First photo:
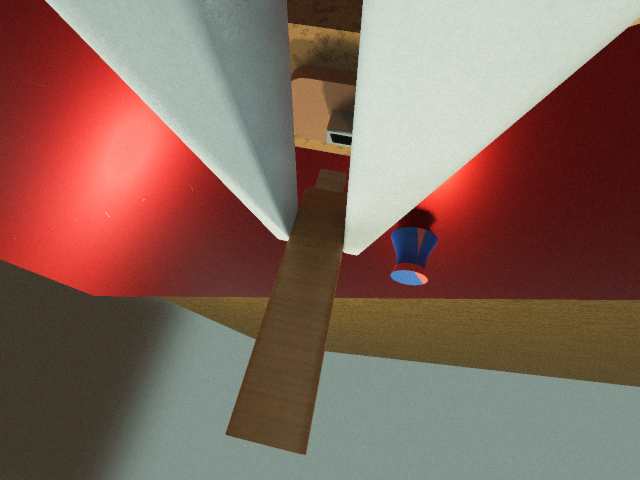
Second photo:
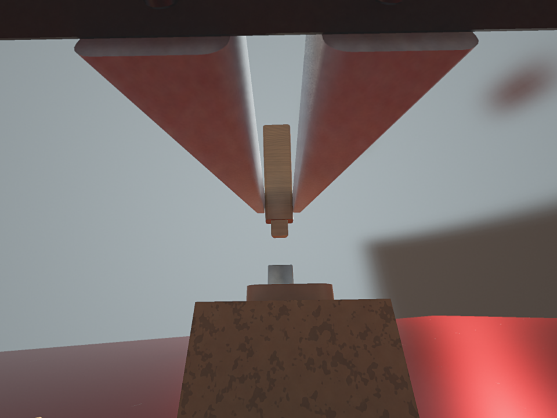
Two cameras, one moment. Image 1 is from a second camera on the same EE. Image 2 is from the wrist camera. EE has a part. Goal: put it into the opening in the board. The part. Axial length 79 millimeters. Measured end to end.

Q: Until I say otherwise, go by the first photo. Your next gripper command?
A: It's lined up and straight, so slide it straight in.
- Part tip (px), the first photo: (333, 174)
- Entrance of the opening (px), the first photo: (342, 139)
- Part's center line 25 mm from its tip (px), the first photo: (316, 242)
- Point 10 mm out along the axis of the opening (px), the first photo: (336, 162)
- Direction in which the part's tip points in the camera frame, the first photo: [0.22, -0.88, 0.43]
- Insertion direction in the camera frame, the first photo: [0.23, -0.87, 0.43]
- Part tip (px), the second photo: (279, 236)
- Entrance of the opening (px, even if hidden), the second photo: (280, 265)
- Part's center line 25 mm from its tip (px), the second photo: (278, 195)
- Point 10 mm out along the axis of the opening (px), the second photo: (279, 245)
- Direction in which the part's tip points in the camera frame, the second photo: [0.03, 0.89, -0.45]
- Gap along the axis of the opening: 14.8 mm
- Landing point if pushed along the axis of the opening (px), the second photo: (280, 265)
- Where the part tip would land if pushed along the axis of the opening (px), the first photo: (342, 139)
